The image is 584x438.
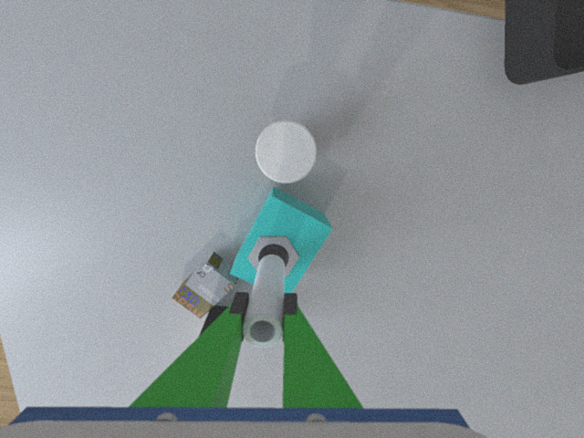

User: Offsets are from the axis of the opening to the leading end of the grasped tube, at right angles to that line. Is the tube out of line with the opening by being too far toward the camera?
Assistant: No

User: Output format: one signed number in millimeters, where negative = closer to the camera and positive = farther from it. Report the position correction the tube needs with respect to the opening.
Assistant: -4.4

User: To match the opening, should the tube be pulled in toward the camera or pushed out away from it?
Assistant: Pulled in

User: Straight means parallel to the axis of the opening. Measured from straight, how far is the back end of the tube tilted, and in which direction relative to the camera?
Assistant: 3°, toward the camera

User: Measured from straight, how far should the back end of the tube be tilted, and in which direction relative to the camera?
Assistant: 3°, away from the camera

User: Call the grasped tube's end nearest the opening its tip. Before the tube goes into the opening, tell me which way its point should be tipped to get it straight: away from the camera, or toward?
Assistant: Toward

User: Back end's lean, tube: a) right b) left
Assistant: b

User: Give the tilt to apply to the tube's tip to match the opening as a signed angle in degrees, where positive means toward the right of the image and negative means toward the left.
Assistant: -2°
